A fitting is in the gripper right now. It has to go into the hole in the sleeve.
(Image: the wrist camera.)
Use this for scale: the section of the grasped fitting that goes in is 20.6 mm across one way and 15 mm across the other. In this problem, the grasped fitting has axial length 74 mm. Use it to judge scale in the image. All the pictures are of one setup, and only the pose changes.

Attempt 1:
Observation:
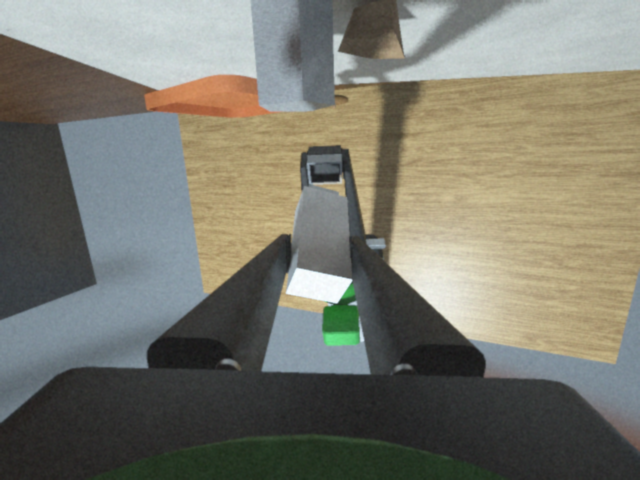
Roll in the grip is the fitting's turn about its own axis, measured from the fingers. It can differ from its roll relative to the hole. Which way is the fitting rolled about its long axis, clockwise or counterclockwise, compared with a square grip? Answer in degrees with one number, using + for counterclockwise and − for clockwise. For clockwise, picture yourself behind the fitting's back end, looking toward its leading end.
-16
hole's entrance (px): (324, 173)
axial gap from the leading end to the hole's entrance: 28 mm

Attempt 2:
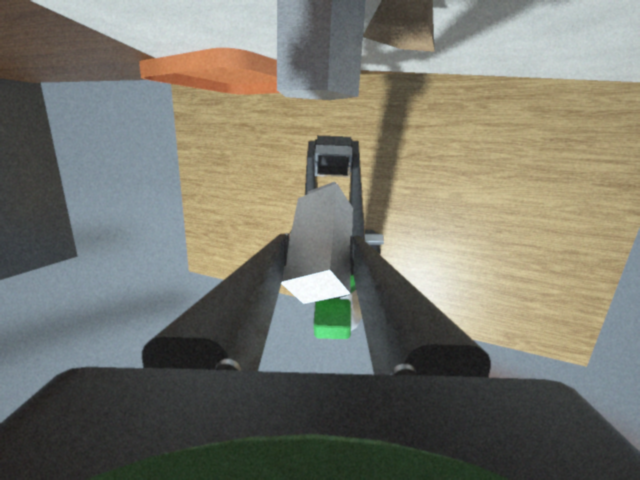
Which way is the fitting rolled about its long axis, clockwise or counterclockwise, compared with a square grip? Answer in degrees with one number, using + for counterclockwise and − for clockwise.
30
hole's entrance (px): (332, 165)
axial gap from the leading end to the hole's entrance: 23 mm

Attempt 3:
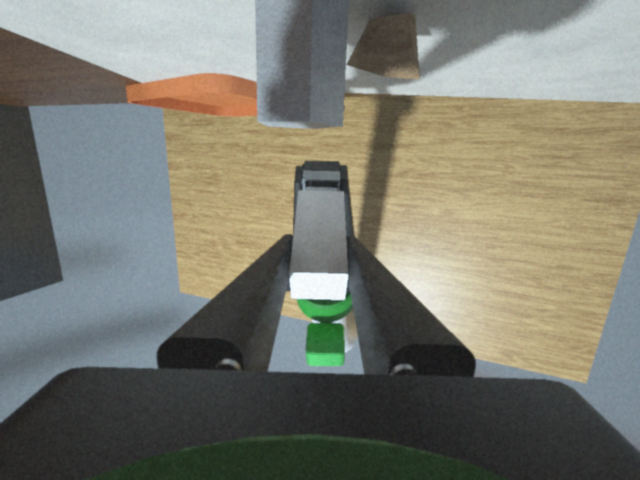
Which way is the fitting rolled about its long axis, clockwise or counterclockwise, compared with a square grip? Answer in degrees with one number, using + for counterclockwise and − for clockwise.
0
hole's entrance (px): (321, 191)
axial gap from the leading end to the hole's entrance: 5 mm

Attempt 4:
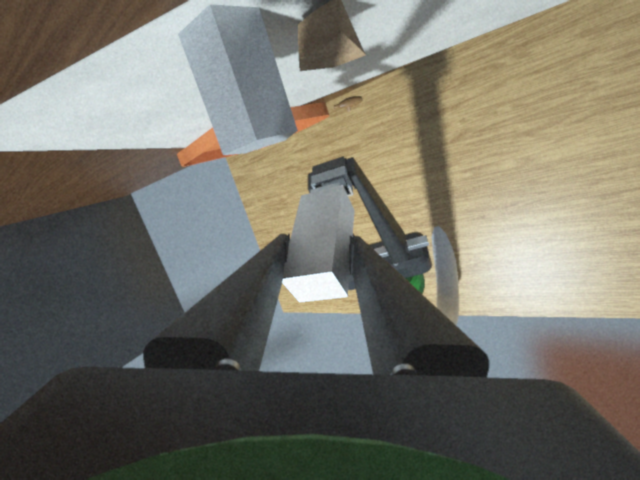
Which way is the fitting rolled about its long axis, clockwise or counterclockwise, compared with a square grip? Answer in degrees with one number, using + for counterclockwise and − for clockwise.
25
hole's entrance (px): (332, 189)
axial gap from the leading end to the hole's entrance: 12 mm

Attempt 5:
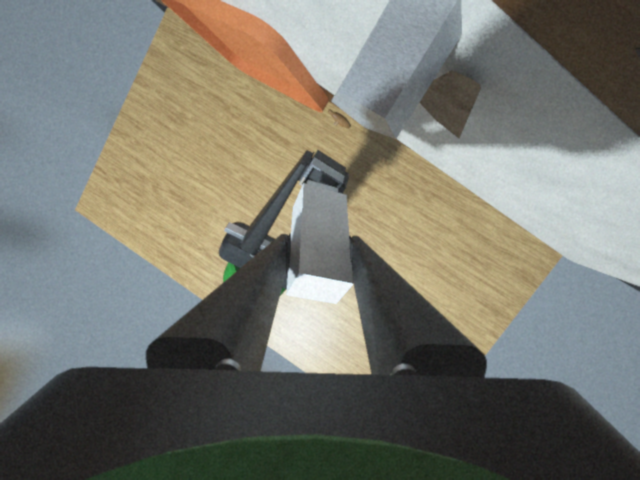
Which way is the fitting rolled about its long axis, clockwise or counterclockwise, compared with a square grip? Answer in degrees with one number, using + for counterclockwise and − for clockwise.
-19
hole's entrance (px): (320, 183)
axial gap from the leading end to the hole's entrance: 14 mm

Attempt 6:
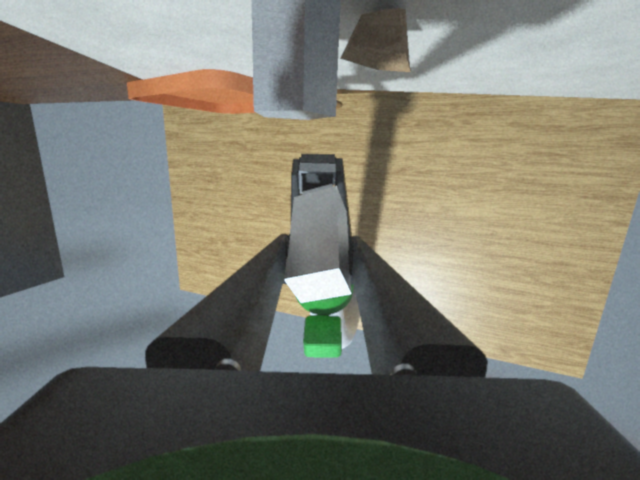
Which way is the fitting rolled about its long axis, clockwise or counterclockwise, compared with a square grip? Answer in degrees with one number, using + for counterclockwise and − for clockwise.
20
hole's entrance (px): (317, 183)
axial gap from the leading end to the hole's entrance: 14 mm
